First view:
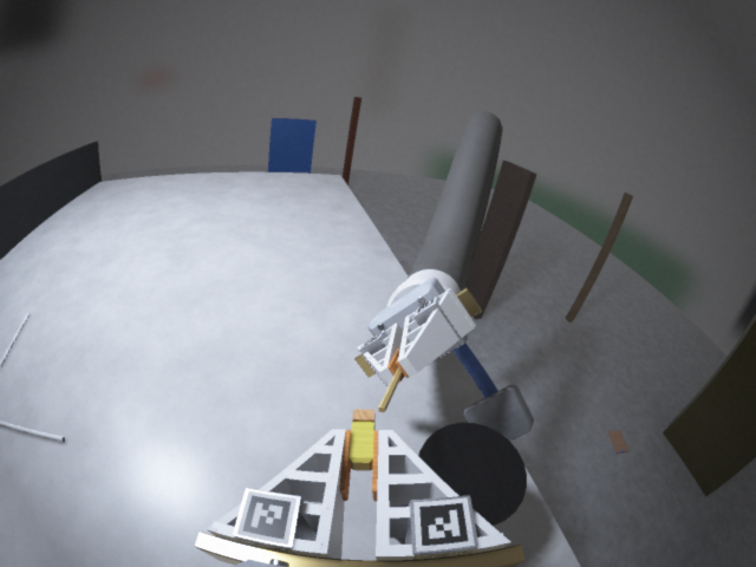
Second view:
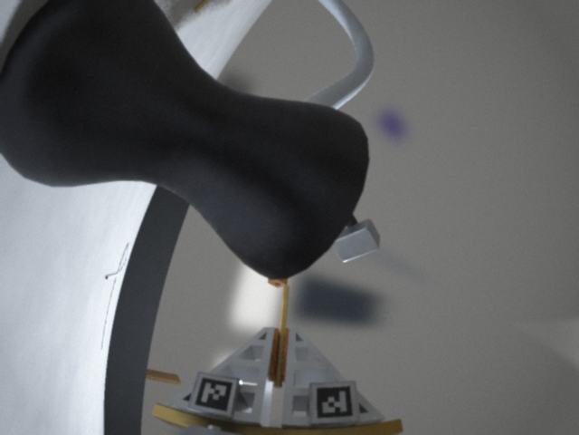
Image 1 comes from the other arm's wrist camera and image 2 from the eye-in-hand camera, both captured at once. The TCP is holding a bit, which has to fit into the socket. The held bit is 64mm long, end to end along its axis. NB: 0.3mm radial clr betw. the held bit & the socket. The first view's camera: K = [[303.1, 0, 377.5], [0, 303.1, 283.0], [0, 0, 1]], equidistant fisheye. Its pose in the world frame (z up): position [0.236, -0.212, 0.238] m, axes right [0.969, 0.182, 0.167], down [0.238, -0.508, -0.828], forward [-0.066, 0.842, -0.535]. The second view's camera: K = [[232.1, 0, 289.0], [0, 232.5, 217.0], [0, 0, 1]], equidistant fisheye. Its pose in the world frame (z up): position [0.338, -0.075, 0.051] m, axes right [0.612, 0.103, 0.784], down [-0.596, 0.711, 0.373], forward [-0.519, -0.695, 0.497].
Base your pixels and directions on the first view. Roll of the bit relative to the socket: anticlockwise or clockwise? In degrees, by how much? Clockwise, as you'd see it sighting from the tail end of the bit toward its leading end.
Can't tell exactly from this view: probably between 52° clockwise and 0°. I'd look again from closer, or from another side.
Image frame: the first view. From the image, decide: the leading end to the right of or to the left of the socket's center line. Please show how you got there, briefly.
Leading end at (381, 409), socket at (364, 416)
Gap along the axis ≈ 2.8 mm
Pushed straight in, it lands at (381, 415)
Its miss has a component of 17.1 px to the right
Scale that way ≈ 2.46 px/mm
Offset = 17.1 / 2.46 = 7.0 mm
Answer: Right
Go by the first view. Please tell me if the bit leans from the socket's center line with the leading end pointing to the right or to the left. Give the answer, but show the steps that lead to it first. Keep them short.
Leading end at (381, 409)
30 mm back along its center line: (397, 376)
If it were straight, that would be at (381, 362)
The difference has a component of 16.2 px to the right
At about 2.03 px/mm, that's 16.2 / 2.03 = 8.0 mm
Its tail end leans asin(8.0 / 30) = 15° that way, so its leading end points to the left
Answer: Left
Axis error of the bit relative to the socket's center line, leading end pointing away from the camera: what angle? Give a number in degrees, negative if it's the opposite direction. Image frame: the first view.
-15
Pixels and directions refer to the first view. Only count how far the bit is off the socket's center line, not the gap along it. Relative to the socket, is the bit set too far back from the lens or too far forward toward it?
Too far forward toward the lens, 1.3 mm.
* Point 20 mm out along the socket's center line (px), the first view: (366, 382)
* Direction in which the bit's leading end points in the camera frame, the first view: [-0.27, 0.19, -0.94]
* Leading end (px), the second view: (286, 286)
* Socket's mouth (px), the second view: (277, 284)
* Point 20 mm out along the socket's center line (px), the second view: (274, 314)
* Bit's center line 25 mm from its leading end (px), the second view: (283, 319)
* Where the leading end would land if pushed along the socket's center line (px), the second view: (286, 282)
